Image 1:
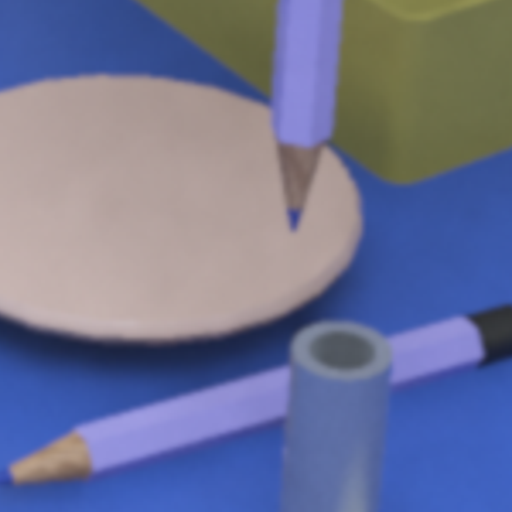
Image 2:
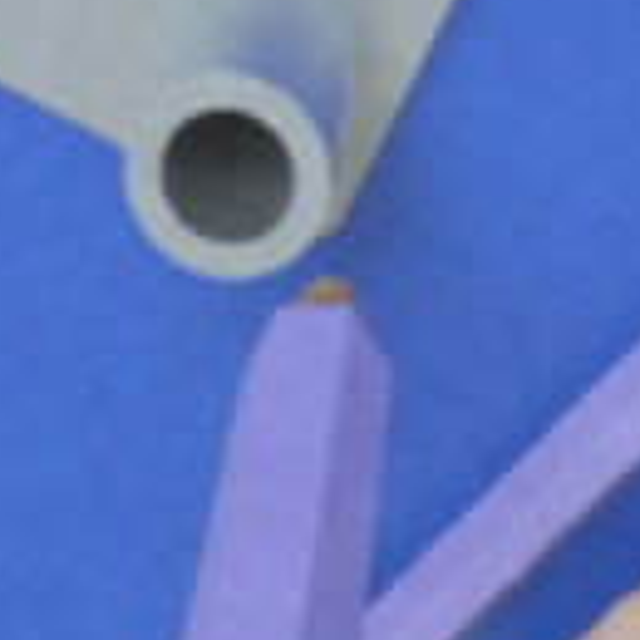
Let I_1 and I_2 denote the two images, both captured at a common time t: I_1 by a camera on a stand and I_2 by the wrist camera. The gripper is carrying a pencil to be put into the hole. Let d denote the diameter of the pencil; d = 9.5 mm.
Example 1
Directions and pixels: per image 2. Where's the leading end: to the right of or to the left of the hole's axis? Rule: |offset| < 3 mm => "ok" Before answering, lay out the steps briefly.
Leading end at (334, 274), hole at (227, 177)
Gap along the axis ≈ 19.7 mm
Pushed straight in, it lands at (350, 186)
Its miss has a component of 121.5 px to the right
Scale that way ≈ 13.18 px/mm
Offset = 121.5 / 13.18 = 9.2 mm
Answer: Right

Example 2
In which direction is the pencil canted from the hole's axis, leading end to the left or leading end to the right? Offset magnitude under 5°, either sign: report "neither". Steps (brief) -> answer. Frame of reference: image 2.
Leading end at (334, 274)
50 mm back along its center line: (281, 586)
If it were straight, that would be at (281, 586)
The difference has a component of 0.0 px to the left
At about 18.38 px/mm, that's 0.0 / 18.38 = 0.0 mm
Its back end leans asin(0.0 / 50) = 0° that way
Answer: neither

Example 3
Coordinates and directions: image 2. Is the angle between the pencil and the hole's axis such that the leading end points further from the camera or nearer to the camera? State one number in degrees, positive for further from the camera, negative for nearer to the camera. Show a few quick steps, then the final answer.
If it were straight, the pencil would be seen about 20° from end-on
It's seen about 20° from end-on
Its back end leans 20 - 20 = 0°
Answer: 0
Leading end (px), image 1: (293, 229)
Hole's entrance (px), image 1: (342, 350)
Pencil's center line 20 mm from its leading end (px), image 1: (301, 119)
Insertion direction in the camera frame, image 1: [-0.04, 0.88, 0.47]
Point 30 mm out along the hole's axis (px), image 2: (186, 316)
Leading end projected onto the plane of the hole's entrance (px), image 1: (285, 335)
